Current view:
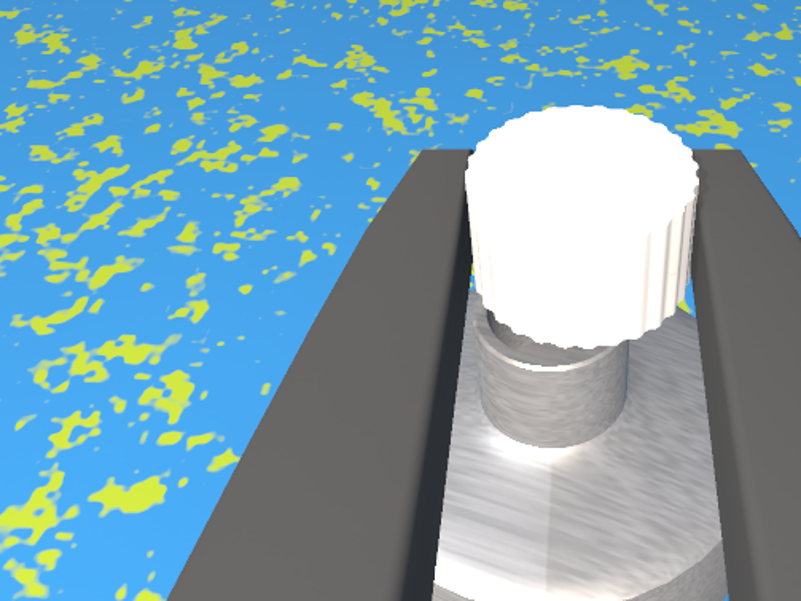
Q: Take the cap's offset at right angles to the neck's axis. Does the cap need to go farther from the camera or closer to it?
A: Farther from the camera, by 3 mm.
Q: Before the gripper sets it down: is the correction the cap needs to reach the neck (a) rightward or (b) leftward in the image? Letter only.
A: b
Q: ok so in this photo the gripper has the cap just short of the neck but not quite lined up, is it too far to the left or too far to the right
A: too far to the right
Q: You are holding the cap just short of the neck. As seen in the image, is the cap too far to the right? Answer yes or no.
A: Yes
